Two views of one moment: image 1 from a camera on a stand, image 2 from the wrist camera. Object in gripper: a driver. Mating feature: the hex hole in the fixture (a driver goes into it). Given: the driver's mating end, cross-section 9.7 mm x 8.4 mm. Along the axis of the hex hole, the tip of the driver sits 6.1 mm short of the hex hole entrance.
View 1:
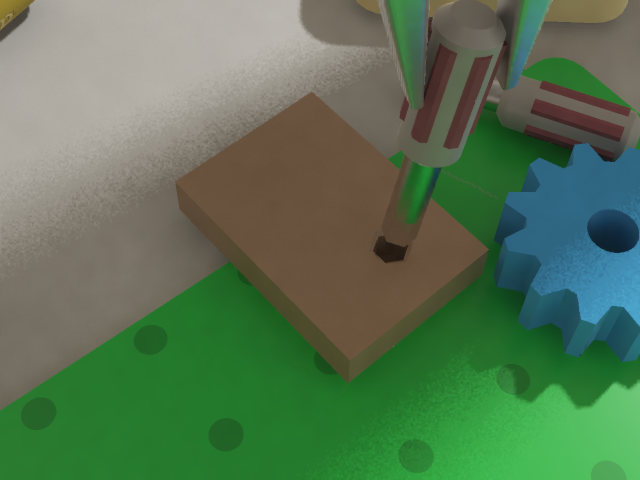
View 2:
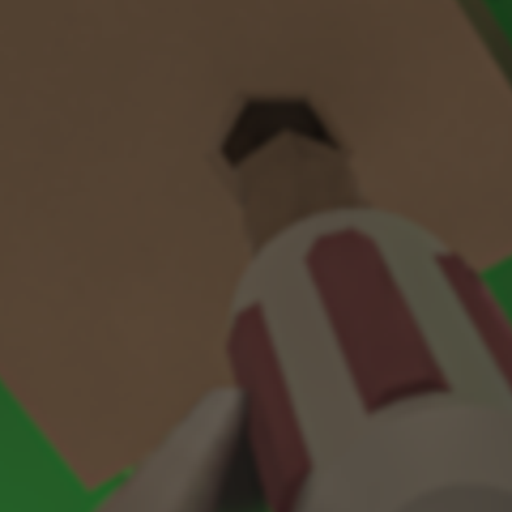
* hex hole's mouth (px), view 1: (390, 246)
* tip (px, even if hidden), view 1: (398, 234)
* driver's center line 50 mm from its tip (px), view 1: (445, 95)
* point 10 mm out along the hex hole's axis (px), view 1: (393, 225)
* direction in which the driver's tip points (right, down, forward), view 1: [-0.17, 0.64, 0.75]
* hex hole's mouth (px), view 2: (278, 153)
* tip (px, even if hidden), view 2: (291, 185)
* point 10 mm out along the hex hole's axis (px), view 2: (271, 199)
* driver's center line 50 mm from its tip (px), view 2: (388, 409)
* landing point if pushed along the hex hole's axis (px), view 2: (295, 157)
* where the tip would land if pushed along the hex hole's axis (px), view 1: (396, 246)

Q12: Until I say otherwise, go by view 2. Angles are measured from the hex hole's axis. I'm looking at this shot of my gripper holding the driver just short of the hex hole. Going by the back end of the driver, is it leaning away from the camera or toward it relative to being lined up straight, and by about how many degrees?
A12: Toward the camera, 7.7°

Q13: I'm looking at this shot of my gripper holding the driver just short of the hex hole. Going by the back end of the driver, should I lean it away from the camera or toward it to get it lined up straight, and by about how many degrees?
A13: Away from the camera, 7.7°

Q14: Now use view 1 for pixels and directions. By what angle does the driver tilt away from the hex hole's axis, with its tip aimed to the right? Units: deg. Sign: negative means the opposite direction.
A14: -7.0

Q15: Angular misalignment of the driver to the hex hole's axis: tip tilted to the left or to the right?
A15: left
